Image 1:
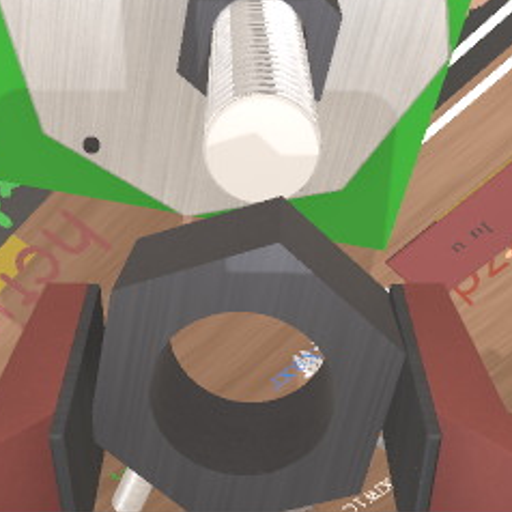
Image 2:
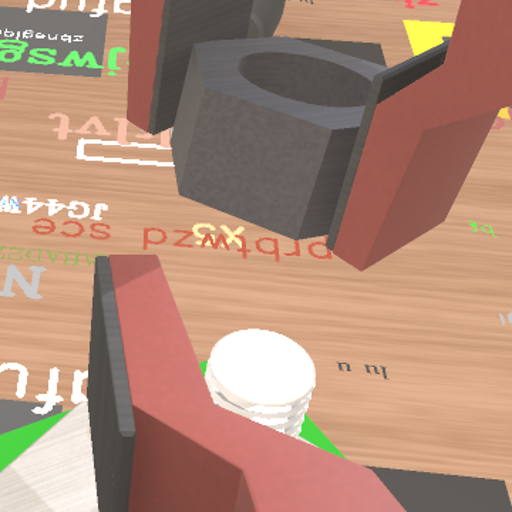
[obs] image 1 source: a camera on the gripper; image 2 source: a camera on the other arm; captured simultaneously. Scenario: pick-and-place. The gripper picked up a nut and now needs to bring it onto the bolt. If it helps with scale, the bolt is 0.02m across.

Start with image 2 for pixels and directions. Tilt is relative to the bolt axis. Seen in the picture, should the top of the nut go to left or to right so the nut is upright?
left
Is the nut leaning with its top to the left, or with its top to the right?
Top to the right
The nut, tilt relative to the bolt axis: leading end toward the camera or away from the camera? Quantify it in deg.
toward, 10 degrees
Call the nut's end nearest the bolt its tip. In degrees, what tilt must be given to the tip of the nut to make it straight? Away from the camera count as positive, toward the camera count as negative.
+10°
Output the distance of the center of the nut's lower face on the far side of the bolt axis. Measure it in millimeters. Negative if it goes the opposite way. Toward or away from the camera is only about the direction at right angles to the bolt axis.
-3.6
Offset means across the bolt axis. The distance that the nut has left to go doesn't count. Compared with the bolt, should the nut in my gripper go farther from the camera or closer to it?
It should go farther from the camera.
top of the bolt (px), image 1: (262, 152)
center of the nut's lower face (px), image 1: (249, 332)
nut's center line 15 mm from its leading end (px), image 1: (242, 388)
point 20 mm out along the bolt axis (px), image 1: (264, 211)
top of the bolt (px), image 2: (262, 363)
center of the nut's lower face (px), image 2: (275, 182)
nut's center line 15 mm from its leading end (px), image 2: (303, 91)
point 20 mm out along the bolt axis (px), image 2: (284, 281)
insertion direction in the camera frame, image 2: [-0.01, 0.73, 0.69]
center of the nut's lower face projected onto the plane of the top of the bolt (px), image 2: (232, 369)
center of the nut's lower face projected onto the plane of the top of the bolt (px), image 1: (248, 185)
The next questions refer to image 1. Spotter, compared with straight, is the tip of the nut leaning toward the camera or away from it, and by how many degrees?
Away from the camera, 10°
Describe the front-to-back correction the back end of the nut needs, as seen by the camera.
Leaning away from the camera
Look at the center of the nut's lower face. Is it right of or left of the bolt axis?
left
